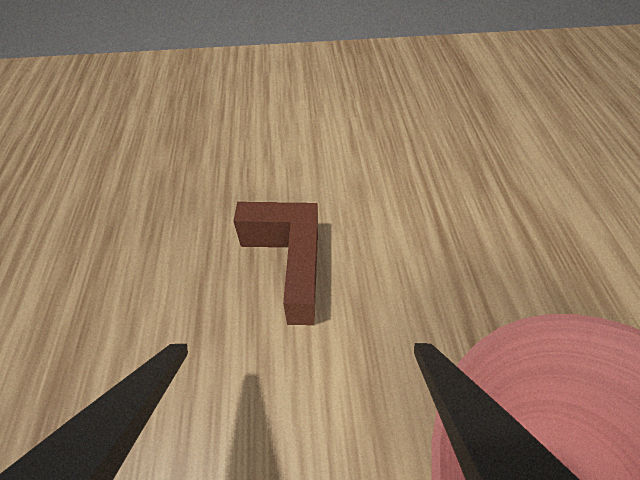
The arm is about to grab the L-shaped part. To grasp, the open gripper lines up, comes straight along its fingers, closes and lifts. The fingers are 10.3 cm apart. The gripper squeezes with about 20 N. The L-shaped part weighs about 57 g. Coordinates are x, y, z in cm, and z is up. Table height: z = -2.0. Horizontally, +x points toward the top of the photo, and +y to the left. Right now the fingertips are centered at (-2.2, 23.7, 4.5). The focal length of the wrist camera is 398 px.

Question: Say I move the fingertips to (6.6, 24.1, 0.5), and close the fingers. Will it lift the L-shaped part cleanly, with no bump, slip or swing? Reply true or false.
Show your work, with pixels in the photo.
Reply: Open fingertips: (223, 242) and (377, 242)
Their height above the table: 2.5 cm
Way in: clear.
The fingers overlap it by 1.1 cm from their tips.
Width at the pads: 1.7 cm
Once gripped, the pads press on it head-on.
Weight: about 57 g
Center of mass: (290, 248)
The pads can hold that.
Answer: true

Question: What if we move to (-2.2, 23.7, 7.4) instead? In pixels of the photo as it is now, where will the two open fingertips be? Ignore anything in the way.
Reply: (167, 321) and (427, 320)

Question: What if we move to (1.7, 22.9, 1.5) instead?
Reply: (227, 302) and (407, 301)

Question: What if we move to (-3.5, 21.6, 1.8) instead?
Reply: (239, 395) and (449, 394)

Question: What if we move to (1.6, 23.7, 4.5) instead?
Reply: (202, 276) and (403, 275)

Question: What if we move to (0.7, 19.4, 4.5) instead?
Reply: (285, 292) and (493, 291)

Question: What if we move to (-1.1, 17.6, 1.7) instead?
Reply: (320, 347) and (516, 346)

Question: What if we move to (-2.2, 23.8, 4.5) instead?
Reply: (184, 348) and (410, 347)

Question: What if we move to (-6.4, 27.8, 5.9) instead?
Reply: (42, 445) and (322, 444)
